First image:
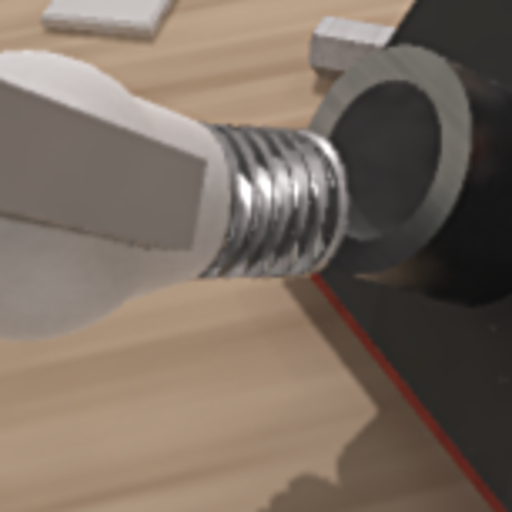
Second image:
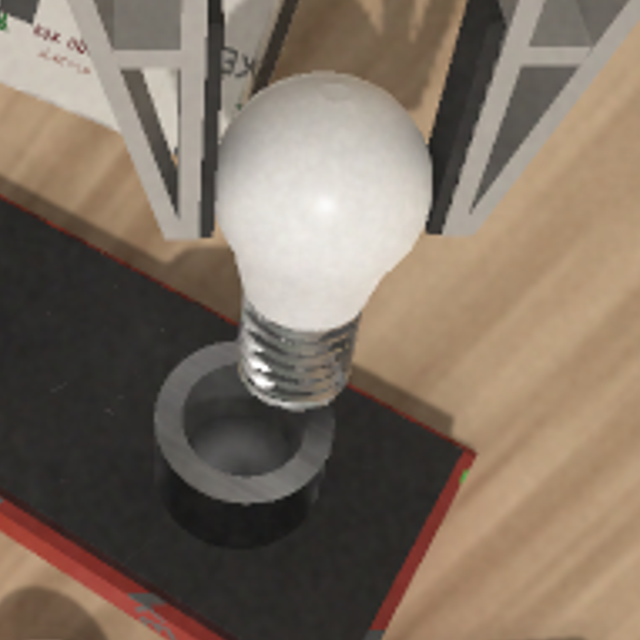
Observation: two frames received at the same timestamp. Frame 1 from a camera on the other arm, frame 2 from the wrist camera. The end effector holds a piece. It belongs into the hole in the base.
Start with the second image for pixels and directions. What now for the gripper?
Swing the piece's tail end 13° nearer to the camera, pivoting on its leading end. Move the piece 5 mm to the left and 6 mm nearer to the camera. Then guide it straight in.
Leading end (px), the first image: [302, 203]
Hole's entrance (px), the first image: [379, 158]
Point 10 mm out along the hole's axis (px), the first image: [301, 128]
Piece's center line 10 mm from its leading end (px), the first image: [216, 201]
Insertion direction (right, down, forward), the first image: [0.65, 0.27, 0.71]
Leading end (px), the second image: [291, 369]
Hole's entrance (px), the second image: [244, 418]
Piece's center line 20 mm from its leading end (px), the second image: [311, 246]
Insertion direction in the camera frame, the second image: [-0.02, 0.57, 0.82]
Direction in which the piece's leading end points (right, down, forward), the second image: [-0.04, 0.74, 0.67]
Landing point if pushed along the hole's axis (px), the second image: [289, 380]
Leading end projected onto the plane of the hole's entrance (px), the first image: [324, 210]
